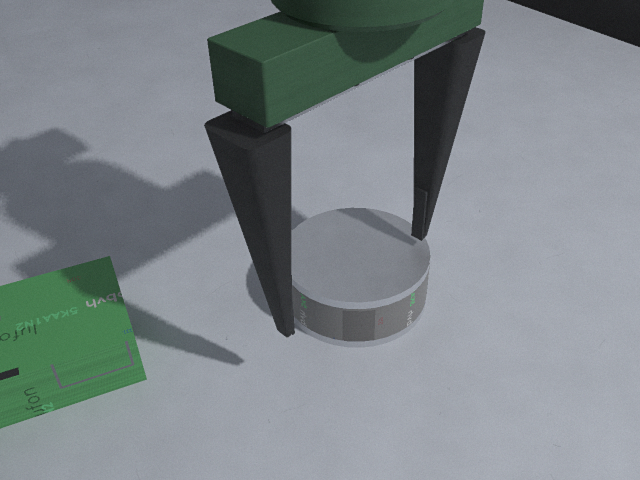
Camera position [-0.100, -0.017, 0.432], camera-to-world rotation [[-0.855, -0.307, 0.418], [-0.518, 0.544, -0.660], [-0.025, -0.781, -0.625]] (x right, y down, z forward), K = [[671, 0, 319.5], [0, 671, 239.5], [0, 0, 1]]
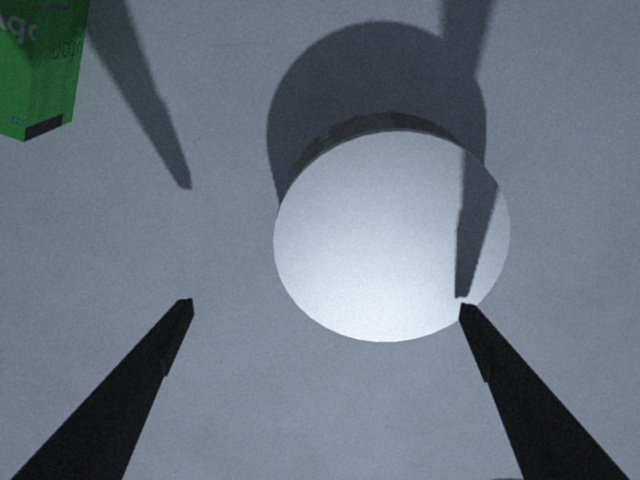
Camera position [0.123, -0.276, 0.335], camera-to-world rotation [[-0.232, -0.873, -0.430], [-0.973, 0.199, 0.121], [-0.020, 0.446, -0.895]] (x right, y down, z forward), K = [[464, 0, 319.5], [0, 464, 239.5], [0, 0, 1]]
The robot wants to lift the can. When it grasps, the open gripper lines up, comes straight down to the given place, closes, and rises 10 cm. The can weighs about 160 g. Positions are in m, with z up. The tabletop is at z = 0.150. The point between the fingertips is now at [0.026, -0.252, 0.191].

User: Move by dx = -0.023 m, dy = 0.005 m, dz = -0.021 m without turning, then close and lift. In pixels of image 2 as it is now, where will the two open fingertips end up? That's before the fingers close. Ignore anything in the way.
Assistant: [215, 323] and [441, 327]

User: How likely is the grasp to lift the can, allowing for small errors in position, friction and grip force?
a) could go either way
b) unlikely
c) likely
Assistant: b

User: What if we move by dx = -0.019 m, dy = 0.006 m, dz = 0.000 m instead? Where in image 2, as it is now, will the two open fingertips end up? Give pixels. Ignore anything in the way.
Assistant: [197, 347] and [449, 352]

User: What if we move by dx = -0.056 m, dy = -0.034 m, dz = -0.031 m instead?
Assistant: [317, 351] and [526, 355]

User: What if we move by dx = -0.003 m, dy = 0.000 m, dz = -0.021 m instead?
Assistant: [209, 283] and [447, 287]
